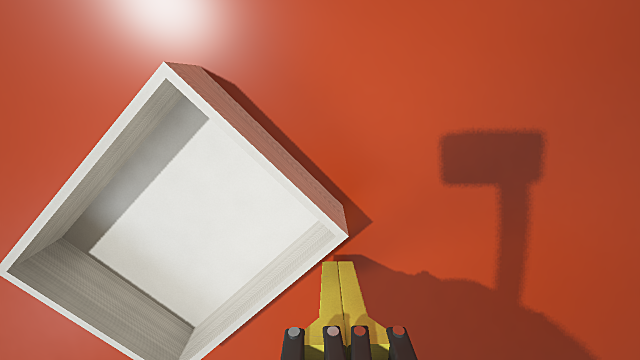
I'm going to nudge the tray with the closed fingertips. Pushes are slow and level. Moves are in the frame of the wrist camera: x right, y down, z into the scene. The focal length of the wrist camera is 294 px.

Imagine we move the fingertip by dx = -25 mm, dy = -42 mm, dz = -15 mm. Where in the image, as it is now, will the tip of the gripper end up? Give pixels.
[289, 207]

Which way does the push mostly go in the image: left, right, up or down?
up

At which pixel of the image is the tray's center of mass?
[189, 230]

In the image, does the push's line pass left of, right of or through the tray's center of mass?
Right of it

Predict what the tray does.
It slides, and turns counterclockwise by about 20° (seen from above).
